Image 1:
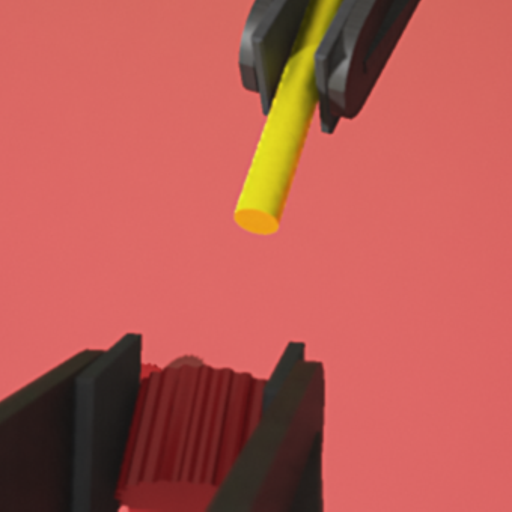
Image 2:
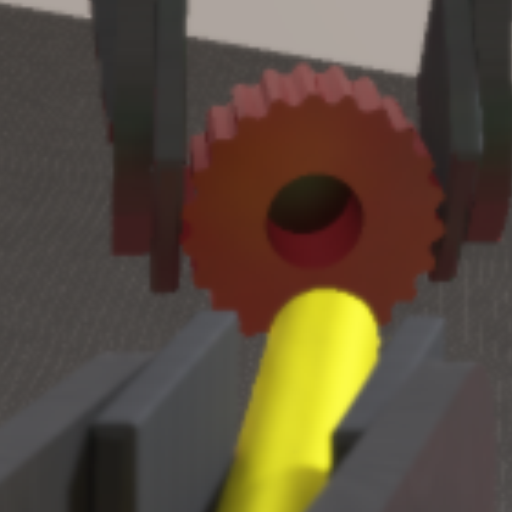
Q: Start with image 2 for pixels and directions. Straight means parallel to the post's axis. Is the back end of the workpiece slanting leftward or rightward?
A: It slants leftward.
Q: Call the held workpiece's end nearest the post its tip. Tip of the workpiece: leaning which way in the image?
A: Right
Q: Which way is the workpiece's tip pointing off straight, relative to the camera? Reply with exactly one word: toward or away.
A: toward
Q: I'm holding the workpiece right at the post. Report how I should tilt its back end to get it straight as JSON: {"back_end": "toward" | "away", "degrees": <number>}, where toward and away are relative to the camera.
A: {"back_end": "toward", "degrees": 3}
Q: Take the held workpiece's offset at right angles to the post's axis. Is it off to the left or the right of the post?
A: left
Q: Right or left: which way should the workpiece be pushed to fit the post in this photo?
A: It should be pushed to the right.
